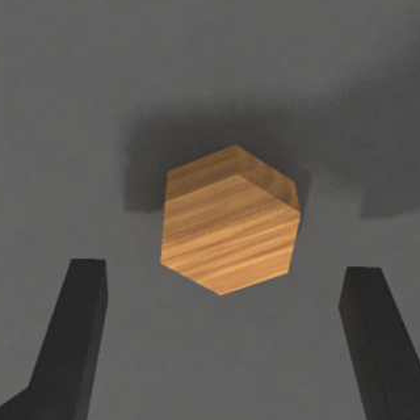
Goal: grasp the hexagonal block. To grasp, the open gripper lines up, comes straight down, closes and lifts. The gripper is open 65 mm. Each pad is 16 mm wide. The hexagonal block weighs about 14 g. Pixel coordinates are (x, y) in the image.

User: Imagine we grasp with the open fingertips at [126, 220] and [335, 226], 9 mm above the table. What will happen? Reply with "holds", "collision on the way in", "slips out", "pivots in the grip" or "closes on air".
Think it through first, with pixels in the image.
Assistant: Way in: clear.
The fingers overlap it by 8 mm from their tips.
Width at the pads: 39 mm
Once gripped, the pads press on it head-on.
Weight: about 14 g
Center of mass: [227, 222], 0 mm horizontally from the middle of where it's gripped
The pads can hold that.
Answer: holds
